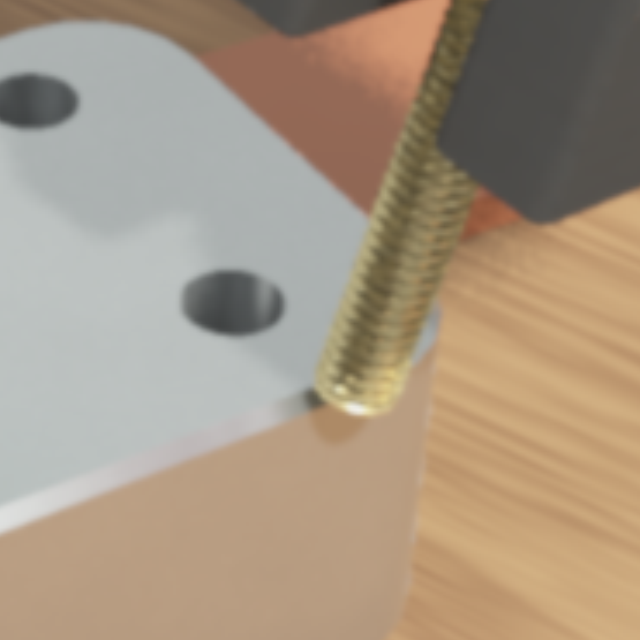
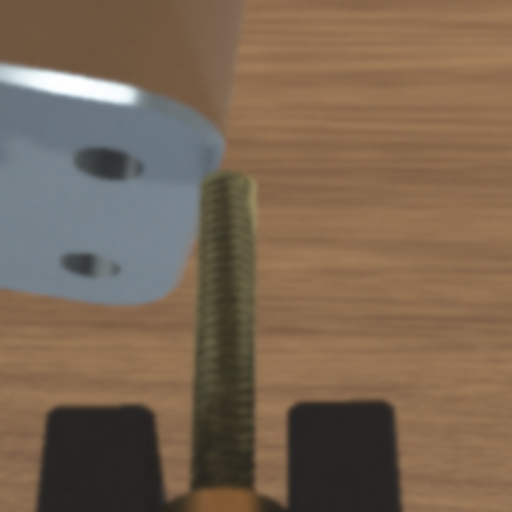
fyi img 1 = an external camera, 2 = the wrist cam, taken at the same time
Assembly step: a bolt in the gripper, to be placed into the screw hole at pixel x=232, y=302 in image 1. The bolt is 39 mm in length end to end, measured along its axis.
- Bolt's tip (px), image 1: [354, 388]
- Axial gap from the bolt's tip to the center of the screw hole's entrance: 1 mm
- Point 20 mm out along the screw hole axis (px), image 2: [70, 354]
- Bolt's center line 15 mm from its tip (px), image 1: [419, 213]
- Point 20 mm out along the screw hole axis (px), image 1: [247, 68]
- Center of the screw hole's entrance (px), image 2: [107, 164]
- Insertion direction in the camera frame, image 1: [0.02, 0.78, 0.63]
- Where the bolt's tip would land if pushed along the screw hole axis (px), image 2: [228, 178]
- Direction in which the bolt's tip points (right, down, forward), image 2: [-0.02, -0.70, 0.71]
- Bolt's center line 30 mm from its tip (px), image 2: [223, 466]
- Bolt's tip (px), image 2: [227, 184]
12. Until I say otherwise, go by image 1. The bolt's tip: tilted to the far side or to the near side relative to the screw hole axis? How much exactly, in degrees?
Near side, 3.0°
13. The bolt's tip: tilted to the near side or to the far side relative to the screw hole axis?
Near side
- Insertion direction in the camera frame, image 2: [0.09, -0.81, 0.58]
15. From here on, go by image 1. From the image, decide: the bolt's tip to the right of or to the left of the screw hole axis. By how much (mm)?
Right, 9 mm
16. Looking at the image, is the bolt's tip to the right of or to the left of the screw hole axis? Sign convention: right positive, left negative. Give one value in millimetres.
9
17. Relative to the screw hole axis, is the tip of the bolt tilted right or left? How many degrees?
Left, 11.7°
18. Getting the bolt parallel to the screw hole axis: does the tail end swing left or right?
Left
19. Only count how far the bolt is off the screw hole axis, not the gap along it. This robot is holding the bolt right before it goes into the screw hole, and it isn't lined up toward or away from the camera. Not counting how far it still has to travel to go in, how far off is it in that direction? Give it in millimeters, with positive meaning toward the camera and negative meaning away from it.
+9 mm
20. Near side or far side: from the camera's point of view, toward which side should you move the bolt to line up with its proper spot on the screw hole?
Far side
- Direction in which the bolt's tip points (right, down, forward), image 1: [-0.18, 0.78, 0.60]
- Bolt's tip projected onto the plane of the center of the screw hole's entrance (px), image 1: [353, 396]
